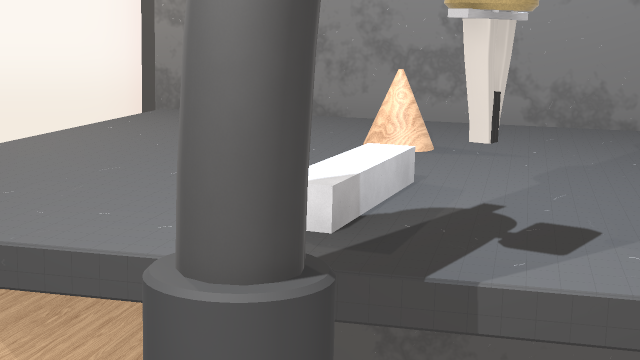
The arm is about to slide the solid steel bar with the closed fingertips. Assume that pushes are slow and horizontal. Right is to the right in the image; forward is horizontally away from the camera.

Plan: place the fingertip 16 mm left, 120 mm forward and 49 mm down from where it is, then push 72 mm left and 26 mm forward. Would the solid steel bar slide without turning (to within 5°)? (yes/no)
no
